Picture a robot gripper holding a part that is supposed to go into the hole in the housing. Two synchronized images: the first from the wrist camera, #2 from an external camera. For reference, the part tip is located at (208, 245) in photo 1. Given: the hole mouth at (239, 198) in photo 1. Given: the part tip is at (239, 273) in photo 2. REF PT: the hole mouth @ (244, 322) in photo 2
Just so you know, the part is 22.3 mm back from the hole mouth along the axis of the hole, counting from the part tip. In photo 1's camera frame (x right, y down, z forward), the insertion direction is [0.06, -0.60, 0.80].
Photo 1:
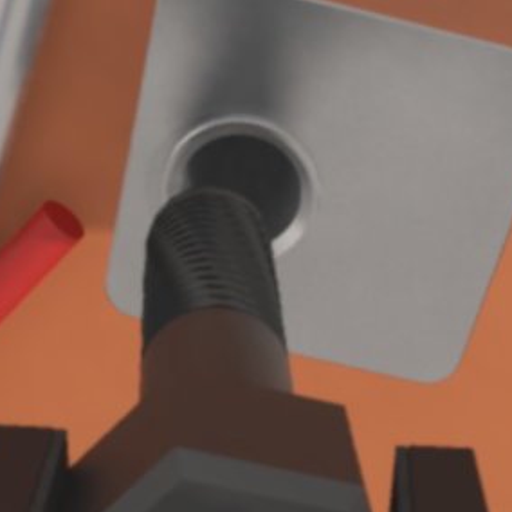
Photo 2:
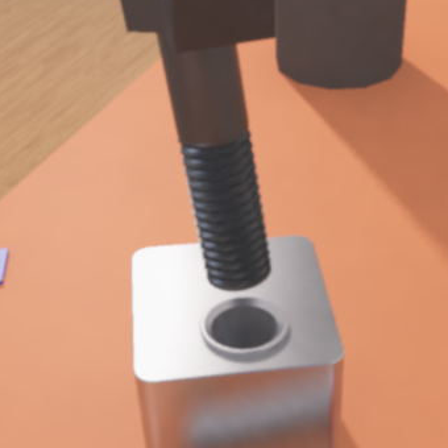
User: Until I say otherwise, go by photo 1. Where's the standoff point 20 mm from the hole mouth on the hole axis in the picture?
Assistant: (231, 250)

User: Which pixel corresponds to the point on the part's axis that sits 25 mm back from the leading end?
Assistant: (211, 309)

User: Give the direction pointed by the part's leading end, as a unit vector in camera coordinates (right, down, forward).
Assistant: [-0.04, -0.53, 0.85]

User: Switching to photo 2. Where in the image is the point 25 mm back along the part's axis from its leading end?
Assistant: (226, 199)

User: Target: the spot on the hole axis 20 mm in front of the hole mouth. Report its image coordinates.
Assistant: (242, 271)

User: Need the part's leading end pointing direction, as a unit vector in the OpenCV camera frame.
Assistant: [0.12, 0.82, 0.56]

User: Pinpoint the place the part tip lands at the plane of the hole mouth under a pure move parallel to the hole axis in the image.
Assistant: (242, 330)

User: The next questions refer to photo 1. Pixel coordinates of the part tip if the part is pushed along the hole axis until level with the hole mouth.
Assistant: (218, 186)

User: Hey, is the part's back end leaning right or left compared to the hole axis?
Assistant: right

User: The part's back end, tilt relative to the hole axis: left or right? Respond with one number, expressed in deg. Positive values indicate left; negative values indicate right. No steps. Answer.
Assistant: -5

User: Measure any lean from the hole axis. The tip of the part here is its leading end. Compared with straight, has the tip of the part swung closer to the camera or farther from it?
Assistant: farther

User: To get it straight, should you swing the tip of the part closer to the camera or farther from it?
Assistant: closer

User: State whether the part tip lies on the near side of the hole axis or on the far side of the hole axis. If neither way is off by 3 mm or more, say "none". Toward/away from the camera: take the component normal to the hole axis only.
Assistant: none

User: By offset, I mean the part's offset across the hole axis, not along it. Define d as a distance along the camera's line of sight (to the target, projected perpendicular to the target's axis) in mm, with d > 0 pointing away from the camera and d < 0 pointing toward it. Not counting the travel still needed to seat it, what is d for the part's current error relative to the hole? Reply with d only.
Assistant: -1.4

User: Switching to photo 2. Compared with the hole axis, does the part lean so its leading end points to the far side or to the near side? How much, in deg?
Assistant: 4° to the near side
